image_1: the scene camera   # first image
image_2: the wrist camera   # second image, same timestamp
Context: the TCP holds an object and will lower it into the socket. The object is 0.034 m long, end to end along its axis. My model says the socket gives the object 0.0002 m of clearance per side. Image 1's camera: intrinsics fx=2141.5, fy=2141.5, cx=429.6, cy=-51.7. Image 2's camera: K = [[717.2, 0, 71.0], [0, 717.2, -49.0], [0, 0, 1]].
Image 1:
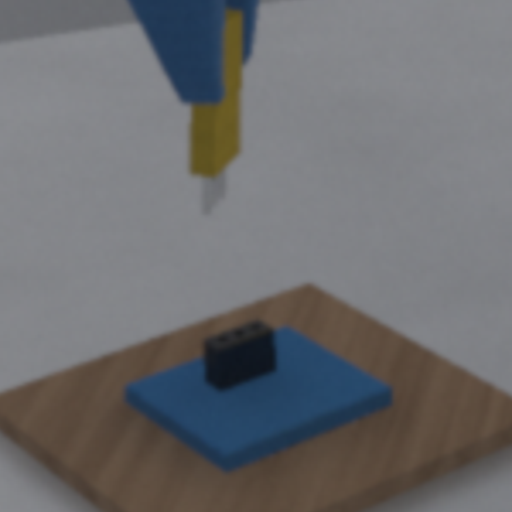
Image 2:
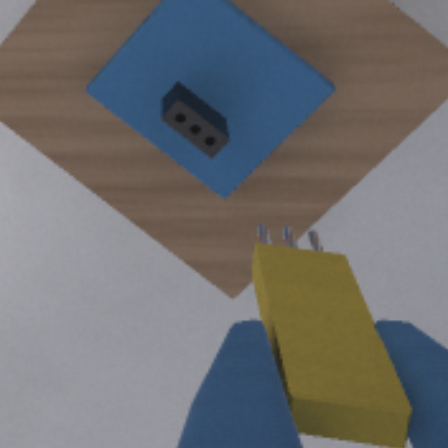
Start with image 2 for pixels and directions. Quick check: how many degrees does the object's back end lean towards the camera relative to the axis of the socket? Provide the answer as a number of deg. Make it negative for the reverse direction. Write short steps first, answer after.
Leading end at [287, 231]
30 mm back along its center line: [338, 395]
If it were straight, that would be at [335, 410]
The difference has a component of 14.8 px closer to the camera
At about 8.21 px/mm, that's 14.8 / 8.21 = 1.8 mm
Its back end leans asin(1.8 / 30) = 3° that way, so its leading end points farther from the camera
Final answer: 3
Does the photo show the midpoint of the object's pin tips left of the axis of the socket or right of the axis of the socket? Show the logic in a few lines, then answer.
Leading end at [287, 231], socket at [195, 130]
Gap along the axis ≈ 29.7 mm
Pushed straight in, it lands at [260, 131]
Its miss has a component of 63.8 px right
Scale that way ≈ 5.54 px/mm
Offset = 63.8 / 5.54 = 11.5 mm
Final answer: Right
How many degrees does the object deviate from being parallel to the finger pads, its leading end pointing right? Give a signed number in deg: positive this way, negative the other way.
5
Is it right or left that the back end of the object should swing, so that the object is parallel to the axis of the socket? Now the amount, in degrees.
Left, 1 deg
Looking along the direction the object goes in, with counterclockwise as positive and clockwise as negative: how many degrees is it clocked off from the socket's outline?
34°
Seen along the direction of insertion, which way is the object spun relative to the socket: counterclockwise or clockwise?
It's spun counterclockwise.
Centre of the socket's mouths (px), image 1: [238, 333]
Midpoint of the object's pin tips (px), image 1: [214, 205]
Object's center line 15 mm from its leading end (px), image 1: [215, 123]
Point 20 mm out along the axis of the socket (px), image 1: [234, 229]
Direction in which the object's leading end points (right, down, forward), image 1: [-0.05, 0.95, 0.31]
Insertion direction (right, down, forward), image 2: [0.13, -0.24, 0.96]
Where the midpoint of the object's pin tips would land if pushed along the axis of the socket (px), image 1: [221, 363]
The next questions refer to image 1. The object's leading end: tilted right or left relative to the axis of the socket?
Left
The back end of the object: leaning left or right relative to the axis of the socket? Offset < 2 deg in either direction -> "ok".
Right
